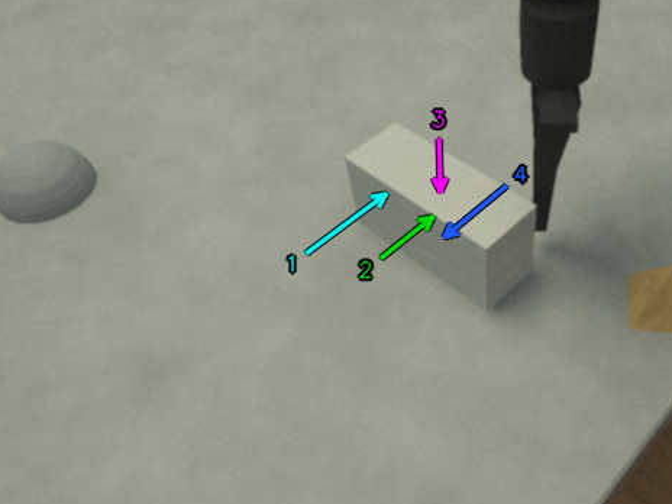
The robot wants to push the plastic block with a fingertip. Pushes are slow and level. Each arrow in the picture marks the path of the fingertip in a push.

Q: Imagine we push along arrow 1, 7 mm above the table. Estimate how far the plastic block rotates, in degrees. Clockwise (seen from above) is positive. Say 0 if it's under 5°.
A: 23
